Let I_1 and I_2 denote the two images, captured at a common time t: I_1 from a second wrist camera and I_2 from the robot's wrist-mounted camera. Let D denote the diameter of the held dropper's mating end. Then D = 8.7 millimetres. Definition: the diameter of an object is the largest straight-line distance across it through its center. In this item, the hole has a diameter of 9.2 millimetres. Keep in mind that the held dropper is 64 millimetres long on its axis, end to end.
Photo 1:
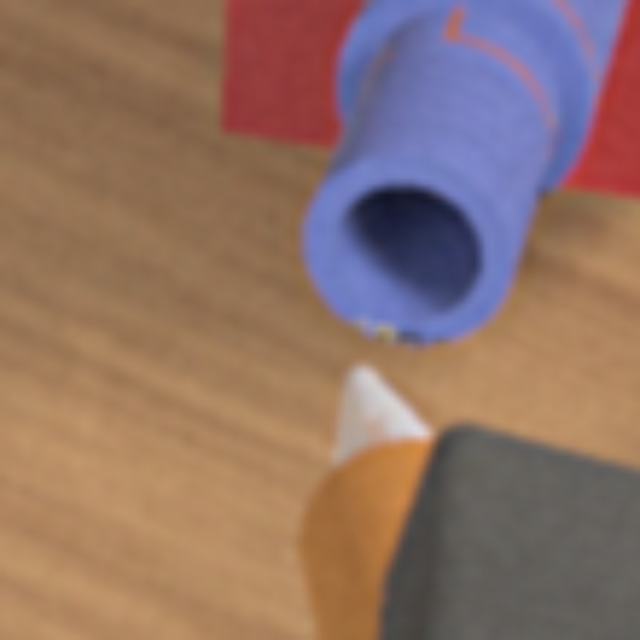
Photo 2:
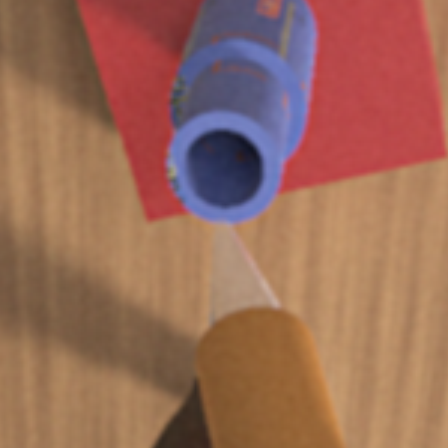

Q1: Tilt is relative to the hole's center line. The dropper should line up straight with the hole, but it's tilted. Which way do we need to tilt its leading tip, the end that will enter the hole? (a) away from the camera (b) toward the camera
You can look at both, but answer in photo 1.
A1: b

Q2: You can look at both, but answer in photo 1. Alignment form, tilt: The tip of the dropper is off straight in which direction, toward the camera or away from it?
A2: The tip is off straight by 13° away from the camera.

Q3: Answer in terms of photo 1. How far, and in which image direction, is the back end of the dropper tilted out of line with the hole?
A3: 14° to the right

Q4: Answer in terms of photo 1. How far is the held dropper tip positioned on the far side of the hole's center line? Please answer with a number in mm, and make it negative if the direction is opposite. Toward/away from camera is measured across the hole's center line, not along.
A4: -1
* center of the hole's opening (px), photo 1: x=408, y=251
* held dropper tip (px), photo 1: x=361, y=382
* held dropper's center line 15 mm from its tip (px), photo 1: x=396, y=494
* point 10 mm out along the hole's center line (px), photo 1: x=378, y=334
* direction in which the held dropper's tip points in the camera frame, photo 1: [-0.17, -0.54, 0.83]
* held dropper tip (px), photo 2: x=221, y=226
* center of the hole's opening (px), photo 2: x=224, y=169
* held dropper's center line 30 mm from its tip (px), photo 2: x=272, y=420
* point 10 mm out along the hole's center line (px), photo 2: x=216, y=201
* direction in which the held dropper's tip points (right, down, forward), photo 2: [-0.20, -0.75, 0.63]
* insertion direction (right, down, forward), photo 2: [0.02, -0.58, 0.81]
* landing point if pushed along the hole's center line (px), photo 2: x=234, y=168
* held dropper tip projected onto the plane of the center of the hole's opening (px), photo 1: x=413, y=236
